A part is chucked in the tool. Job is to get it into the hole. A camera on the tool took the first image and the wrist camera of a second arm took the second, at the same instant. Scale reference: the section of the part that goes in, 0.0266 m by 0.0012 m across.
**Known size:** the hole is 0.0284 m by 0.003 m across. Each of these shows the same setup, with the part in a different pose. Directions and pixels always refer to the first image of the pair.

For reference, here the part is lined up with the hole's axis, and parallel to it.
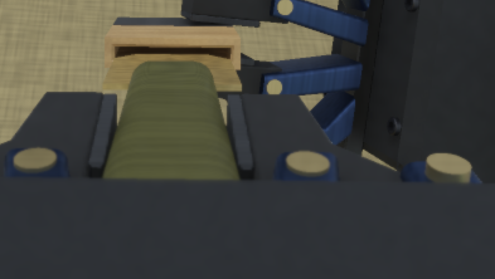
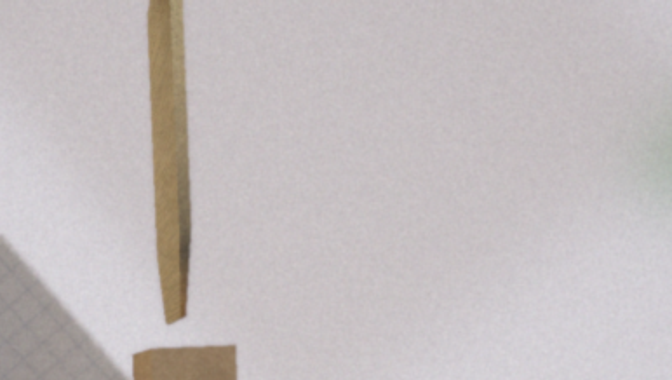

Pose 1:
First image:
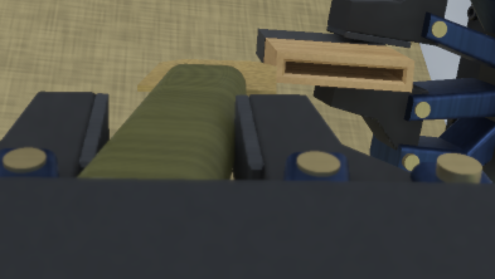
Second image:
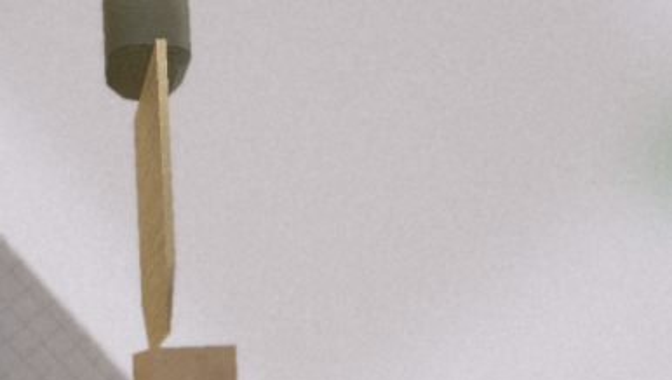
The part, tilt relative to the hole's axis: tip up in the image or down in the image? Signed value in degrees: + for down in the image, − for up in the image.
1
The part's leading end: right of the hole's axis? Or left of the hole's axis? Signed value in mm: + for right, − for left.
-30
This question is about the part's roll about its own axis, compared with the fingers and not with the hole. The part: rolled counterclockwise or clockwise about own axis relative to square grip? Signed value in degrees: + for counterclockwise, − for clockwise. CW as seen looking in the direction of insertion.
0
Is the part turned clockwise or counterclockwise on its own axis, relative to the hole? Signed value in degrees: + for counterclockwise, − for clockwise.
3
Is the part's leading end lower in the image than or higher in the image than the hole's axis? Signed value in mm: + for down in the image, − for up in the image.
-3
